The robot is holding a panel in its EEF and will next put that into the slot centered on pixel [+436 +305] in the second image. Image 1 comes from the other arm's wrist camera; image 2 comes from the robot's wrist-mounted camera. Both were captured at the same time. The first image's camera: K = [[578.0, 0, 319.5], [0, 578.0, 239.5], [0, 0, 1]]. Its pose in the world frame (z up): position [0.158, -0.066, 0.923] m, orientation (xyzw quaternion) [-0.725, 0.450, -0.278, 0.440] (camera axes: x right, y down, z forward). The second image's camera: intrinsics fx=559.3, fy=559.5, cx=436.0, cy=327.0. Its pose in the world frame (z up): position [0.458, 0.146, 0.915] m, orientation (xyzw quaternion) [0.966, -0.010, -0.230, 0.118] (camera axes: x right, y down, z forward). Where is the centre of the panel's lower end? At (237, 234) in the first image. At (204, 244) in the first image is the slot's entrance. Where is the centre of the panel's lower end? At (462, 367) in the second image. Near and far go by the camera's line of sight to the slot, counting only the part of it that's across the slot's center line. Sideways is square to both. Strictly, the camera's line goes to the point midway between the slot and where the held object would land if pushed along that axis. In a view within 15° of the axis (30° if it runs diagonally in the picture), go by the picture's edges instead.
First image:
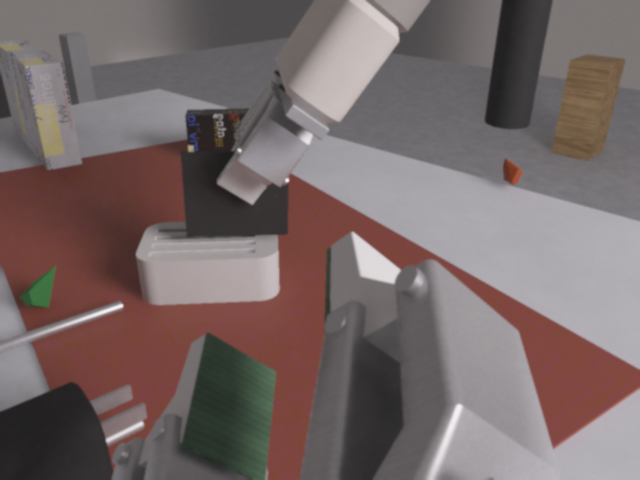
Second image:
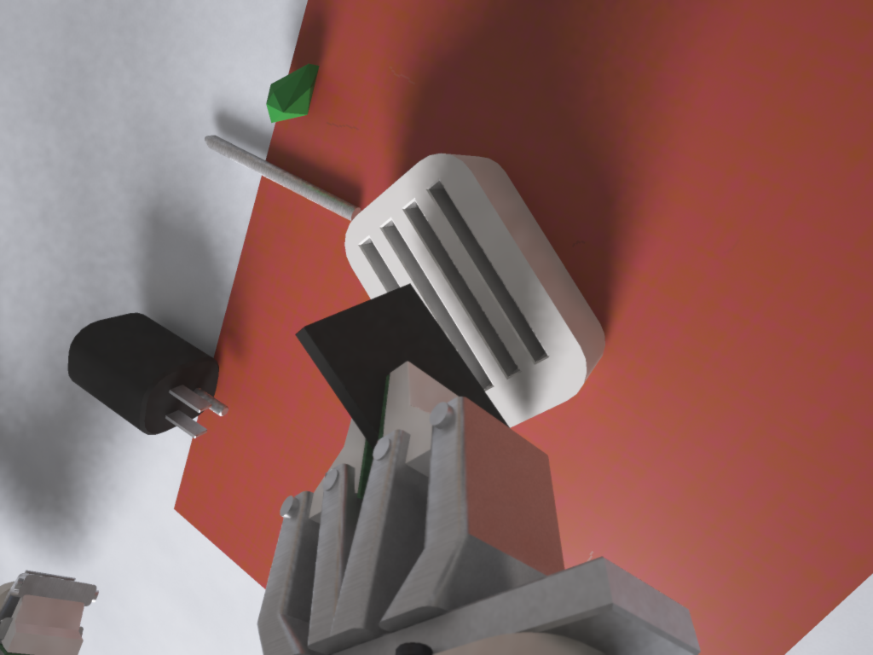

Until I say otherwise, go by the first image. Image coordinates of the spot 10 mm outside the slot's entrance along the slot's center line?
(202, 228)
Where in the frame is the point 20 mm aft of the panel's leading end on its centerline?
(236, 201)
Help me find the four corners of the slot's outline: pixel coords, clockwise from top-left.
(153, 244), (254, 240), (254, 244), (152, 247)
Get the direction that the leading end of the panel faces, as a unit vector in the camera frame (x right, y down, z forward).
[-0.04, 0.89, 0.45]
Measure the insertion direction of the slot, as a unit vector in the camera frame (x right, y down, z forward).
[-0.01, 0.89, 0.46]
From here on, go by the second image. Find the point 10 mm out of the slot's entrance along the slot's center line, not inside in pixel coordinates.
(419, 312)
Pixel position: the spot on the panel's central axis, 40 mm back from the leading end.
(392, 426)
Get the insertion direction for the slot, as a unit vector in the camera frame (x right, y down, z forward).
[0.44, -0.23, 0.87]
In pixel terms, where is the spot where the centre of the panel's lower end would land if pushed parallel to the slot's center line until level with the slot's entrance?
(470, 361)
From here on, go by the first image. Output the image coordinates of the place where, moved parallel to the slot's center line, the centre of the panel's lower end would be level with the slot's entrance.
(238, 243)
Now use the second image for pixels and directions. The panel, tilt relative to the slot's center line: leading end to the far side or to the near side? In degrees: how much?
0°
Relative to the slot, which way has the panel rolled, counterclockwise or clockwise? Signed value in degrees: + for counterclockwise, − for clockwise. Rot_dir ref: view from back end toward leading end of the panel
3
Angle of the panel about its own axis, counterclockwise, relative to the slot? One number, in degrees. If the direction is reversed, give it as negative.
3
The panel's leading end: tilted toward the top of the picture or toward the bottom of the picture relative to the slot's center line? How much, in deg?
up, 2°
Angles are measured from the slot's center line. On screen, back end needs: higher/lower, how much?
Higher, 2°
